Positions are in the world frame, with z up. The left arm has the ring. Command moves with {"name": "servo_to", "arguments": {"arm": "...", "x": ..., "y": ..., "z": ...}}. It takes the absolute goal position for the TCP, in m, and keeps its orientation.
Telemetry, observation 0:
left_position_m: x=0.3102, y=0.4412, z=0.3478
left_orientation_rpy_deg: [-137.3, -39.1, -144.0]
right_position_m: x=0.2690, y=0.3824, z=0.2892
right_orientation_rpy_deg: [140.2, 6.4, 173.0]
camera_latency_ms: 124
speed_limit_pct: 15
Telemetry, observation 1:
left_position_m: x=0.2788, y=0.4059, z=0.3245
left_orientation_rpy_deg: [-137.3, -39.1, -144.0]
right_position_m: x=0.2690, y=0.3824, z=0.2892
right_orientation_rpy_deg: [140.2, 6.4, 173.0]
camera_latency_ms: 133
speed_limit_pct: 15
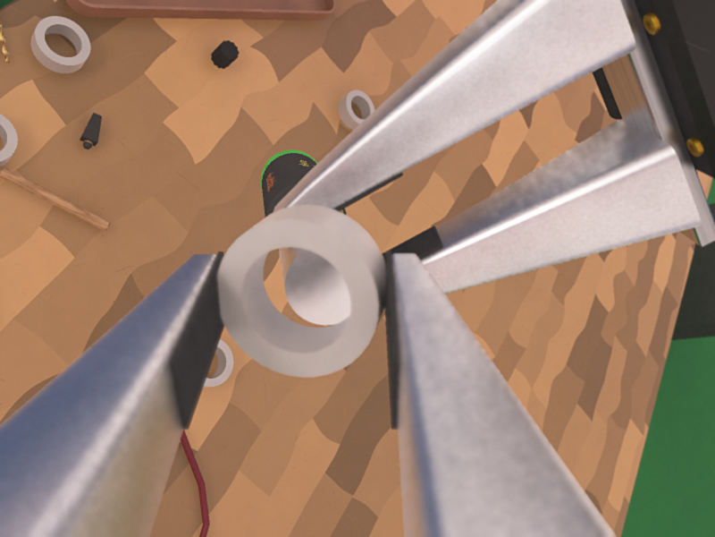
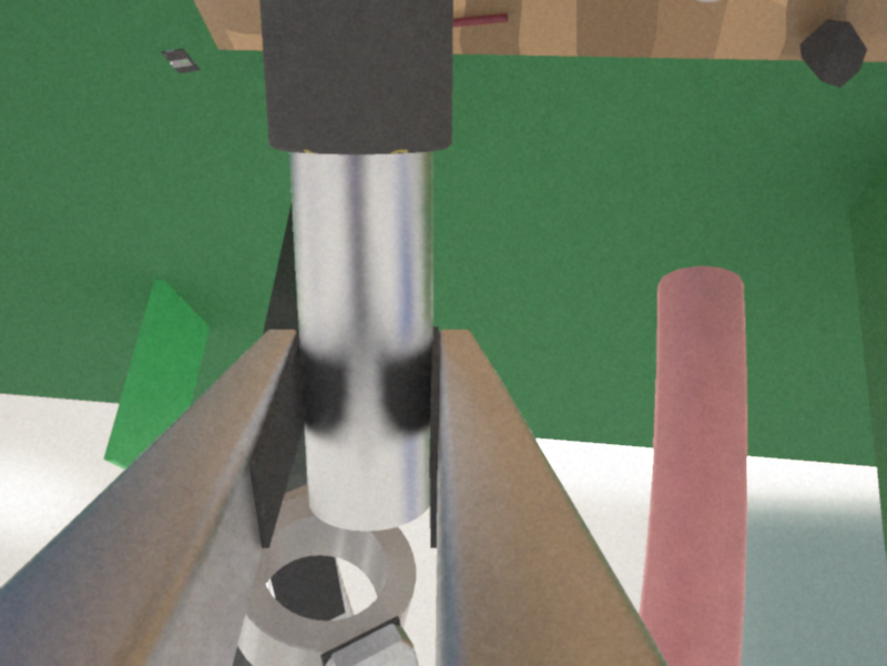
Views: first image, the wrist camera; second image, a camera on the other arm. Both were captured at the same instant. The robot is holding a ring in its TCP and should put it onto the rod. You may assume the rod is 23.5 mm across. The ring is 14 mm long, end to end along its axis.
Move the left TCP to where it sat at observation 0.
{"name": "servo_to", "arguments": {"arm": "left", "x": 0.3102, "y": 0.4412, "z": 0.3478}}

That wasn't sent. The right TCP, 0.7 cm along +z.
{"name": "servo_to", "arguments": {"arm": "right", "x": 0.2690, "y": 0.3824, "z": 0.2962}}
